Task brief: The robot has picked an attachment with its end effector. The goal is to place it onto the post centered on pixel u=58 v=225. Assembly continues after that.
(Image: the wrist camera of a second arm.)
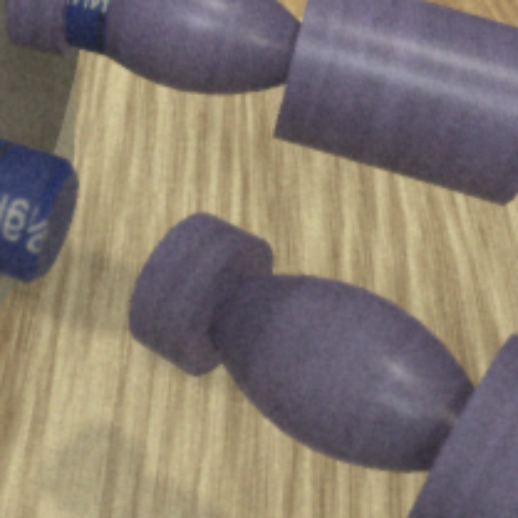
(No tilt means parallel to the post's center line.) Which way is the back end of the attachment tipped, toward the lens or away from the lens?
Toward the lens

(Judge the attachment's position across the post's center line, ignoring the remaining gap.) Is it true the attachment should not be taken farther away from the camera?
Yes

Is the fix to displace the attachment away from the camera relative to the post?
No

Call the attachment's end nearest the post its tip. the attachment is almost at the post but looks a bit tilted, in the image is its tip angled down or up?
its tip is angled up.

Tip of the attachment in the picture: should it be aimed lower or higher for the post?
lower

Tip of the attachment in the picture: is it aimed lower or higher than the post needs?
higher

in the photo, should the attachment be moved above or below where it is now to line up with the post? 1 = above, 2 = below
1

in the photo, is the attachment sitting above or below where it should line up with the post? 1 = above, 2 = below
2
